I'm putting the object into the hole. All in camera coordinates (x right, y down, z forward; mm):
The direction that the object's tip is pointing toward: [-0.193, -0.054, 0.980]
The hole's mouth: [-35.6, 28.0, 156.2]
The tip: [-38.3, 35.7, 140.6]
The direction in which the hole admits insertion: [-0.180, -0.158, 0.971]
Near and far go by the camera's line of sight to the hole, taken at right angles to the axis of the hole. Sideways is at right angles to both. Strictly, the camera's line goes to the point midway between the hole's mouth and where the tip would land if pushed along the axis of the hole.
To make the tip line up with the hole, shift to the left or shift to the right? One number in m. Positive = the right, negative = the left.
0.004

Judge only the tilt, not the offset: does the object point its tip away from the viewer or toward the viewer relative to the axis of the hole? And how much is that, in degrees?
6 degrees away

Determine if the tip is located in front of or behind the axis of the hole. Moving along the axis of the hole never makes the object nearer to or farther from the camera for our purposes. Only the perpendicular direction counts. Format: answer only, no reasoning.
Behind
